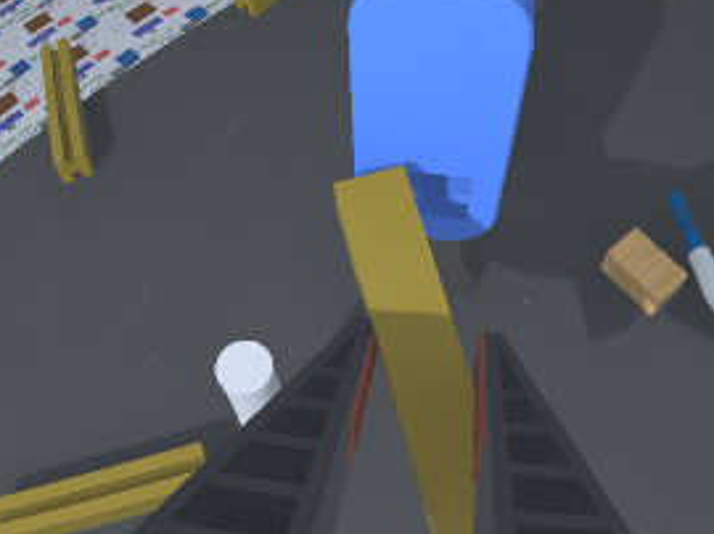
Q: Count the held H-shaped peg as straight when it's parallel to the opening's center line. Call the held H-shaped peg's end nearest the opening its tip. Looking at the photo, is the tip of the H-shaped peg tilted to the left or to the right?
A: To the left.

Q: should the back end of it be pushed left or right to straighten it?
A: left

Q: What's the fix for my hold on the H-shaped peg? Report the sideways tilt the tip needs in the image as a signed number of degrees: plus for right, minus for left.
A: 24.4°

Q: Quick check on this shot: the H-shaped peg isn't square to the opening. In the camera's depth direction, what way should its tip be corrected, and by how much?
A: Away from the camera, 14.4°

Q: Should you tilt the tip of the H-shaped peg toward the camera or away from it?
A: away

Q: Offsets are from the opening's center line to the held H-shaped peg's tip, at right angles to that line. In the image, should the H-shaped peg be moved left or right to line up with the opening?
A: Right

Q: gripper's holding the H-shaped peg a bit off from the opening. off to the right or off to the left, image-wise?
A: to the left

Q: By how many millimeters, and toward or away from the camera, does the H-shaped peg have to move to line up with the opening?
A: 6.3 mm away from the camera.

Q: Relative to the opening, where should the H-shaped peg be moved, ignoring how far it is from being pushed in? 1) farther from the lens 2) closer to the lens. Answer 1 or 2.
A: 1
